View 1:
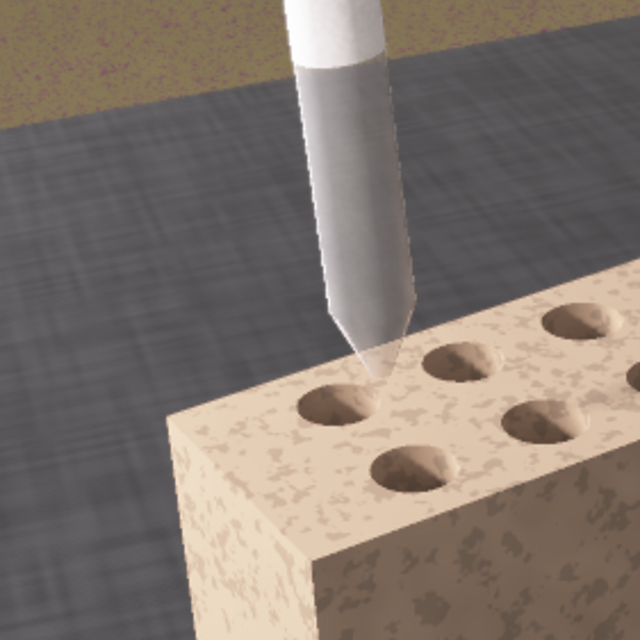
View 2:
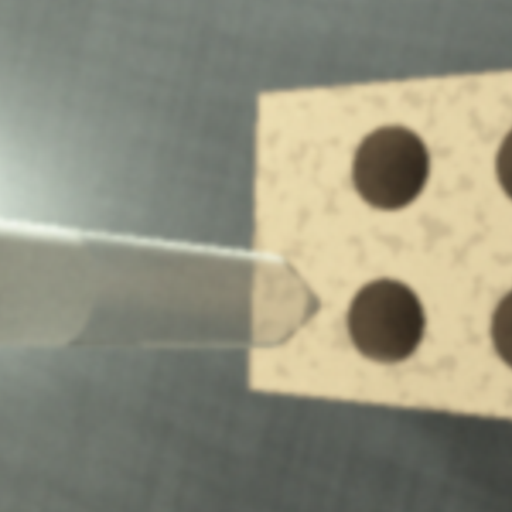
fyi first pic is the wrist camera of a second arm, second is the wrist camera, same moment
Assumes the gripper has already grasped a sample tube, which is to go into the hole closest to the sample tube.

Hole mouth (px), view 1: (414, 468)
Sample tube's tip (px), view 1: (381, 373)
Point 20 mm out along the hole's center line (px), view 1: (405, 335)
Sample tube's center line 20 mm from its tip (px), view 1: (362, 233)
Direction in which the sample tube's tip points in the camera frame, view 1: [0.16, 0.89, 0.43]
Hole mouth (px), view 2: (385, 321)
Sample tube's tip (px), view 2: (312, 304)
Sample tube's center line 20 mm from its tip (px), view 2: (213, 297)
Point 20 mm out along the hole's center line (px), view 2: (306, 324)
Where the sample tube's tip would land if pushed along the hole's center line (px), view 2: (367, 303)
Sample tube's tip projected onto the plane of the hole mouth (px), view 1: (388, 467)

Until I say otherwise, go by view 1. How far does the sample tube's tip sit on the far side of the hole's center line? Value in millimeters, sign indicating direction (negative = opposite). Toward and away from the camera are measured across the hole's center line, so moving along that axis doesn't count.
0.6

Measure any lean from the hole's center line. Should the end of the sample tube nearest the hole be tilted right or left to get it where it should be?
left

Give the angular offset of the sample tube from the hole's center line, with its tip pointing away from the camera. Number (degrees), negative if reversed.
-1
